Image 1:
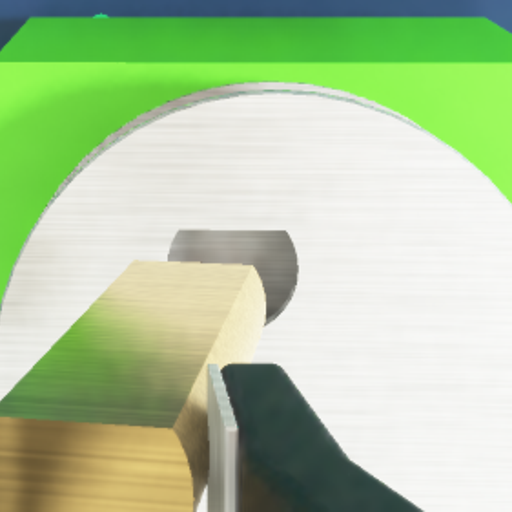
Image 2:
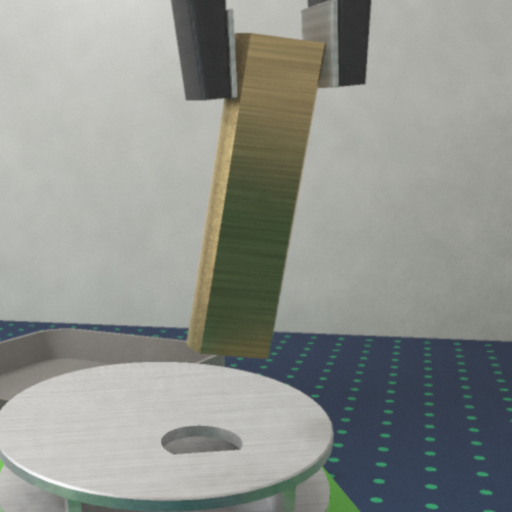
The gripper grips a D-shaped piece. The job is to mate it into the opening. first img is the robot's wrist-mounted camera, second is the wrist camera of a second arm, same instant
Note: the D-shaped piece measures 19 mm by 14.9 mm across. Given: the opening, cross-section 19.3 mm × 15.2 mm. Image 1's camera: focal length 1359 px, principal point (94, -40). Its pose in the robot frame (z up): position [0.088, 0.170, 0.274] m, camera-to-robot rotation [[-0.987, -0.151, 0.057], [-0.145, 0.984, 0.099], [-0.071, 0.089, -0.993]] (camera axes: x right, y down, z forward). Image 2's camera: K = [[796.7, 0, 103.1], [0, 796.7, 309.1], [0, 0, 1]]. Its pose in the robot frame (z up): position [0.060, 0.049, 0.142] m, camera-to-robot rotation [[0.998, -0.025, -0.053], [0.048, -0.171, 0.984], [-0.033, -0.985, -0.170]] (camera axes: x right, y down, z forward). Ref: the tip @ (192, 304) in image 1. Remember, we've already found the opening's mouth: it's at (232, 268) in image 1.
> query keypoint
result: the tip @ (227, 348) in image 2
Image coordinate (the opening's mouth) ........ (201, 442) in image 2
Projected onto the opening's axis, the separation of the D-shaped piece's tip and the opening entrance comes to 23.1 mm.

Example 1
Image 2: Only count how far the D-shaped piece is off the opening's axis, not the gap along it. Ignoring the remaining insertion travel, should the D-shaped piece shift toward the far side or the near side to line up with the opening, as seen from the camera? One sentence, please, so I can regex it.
It should shift toward the near side.
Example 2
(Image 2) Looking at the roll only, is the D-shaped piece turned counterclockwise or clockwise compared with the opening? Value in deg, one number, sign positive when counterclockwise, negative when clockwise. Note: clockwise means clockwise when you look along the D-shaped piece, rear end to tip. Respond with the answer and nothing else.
-0.2
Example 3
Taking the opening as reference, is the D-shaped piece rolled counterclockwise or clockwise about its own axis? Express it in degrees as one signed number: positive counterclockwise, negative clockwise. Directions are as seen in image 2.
-0.2
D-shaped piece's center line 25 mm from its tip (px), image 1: (162, 353)
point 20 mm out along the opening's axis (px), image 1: (237, 301)
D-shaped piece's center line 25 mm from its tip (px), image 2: (245, 241)
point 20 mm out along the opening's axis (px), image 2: (202, 362)
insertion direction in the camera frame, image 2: [0.02, 0.96, 0.27]
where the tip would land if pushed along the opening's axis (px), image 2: (225, 440)
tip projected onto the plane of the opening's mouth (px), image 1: (192, 266)
